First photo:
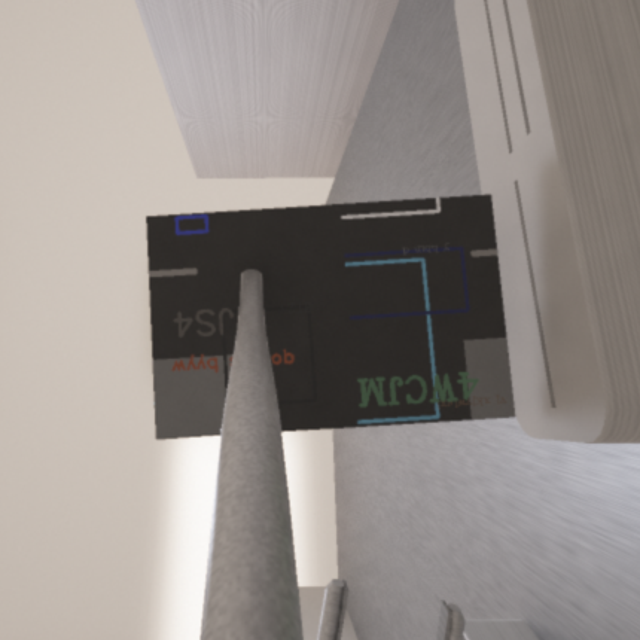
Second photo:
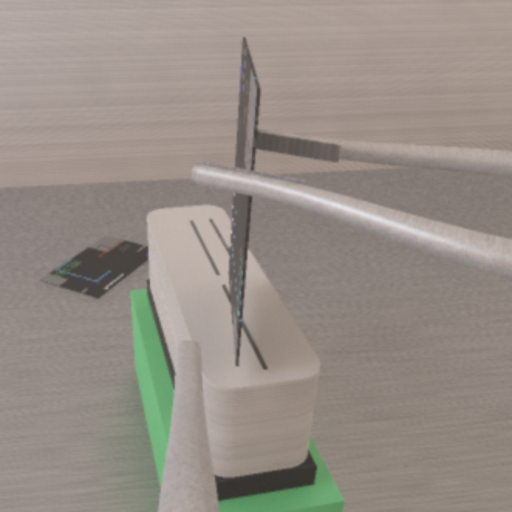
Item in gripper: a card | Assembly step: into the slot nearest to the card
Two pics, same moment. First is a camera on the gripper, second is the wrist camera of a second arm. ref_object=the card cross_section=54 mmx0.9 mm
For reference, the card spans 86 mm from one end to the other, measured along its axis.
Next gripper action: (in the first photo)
Swing the card's back end 3° toward the top of the picture, pivoting on its tip. Twist it 12° anticlockwise, as seen from its back end. Move the card 4 mm toward the top of the picture and 4 mm nearer to the camera. Then slide it straight in.

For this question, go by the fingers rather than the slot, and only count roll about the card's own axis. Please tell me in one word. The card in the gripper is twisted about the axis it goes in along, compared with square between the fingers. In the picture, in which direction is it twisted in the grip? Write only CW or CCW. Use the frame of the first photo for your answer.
CCW

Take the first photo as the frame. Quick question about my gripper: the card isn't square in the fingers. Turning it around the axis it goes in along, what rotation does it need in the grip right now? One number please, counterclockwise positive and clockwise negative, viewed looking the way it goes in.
-26°

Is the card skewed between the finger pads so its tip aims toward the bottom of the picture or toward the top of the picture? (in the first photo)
Up
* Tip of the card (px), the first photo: (502, 303)
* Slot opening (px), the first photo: (533, 286)
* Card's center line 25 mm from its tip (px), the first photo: (400, 309)
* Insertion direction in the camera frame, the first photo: [1.00, -0.01, -0.02]
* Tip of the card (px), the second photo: (232, 315)
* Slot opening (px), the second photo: (242, 322)
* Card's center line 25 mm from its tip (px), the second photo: (237, 254)
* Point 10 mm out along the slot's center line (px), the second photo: (243, 299)
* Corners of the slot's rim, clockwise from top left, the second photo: (221, 285), (225, 285), (267, 368), (262, 368)
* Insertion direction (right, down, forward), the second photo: [0.00, 0.85, 0.52]
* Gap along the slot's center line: 6 mm
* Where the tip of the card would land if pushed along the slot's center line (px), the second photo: (232, 329)
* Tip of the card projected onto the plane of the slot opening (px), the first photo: (526, 303)

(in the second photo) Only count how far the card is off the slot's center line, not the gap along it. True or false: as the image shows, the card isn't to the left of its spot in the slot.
False

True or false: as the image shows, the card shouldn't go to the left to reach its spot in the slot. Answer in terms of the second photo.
True

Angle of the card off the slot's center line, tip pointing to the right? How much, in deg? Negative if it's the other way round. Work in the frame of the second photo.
-1

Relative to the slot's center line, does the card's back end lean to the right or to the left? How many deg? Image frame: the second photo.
1° right
